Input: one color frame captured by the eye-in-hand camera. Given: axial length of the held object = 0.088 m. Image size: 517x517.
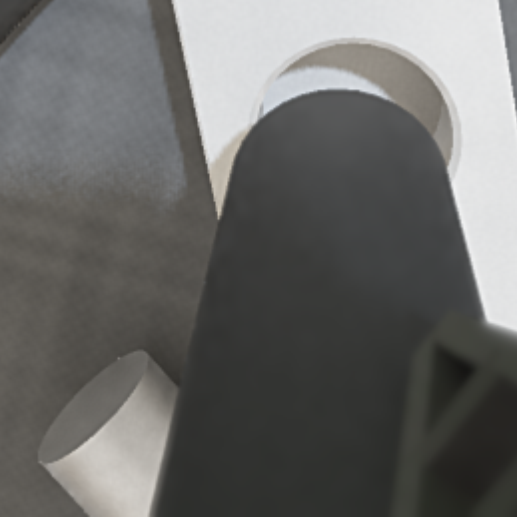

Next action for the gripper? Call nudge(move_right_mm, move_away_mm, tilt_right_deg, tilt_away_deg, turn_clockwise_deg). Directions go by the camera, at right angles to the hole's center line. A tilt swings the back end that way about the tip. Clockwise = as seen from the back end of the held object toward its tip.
nudge(2.1, -0.3, 0, 0, 0)
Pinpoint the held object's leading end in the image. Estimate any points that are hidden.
(338, 189)
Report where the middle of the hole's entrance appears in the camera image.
(353, 141)
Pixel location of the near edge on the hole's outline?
(350, 45)
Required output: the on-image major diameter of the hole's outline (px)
199 px
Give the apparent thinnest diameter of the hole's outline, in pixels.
187 px
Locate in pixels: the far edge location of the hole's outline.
(356, 233)
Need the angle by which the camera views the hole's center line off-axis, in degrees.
19.6°
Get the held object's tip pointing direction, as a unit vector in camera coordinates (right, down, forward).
[0.09, -0.21, 0.97]
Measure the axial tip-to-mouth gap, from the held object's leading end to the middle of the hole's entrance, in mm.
17.2 mm
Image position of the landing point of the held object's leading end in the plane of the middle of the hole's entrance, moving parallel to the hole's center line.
(338, 142)
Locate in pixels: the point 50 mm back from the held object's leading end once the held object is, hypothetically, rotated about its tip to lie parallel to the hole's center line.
(340, 418)
